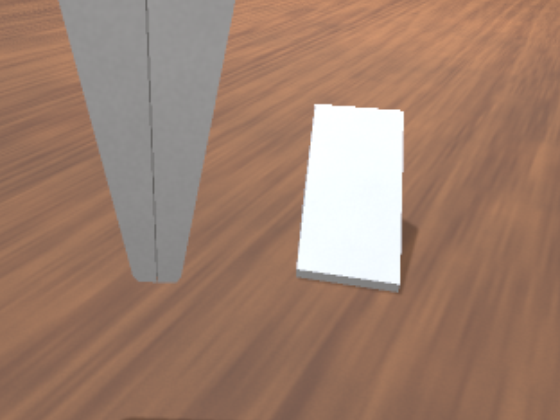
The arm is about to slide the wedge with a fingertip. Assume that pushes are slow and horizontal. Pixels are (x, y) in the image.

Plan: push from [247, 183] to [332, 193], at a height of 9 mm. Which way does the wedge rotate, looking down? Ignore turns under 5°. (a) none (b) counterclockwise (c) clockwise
c
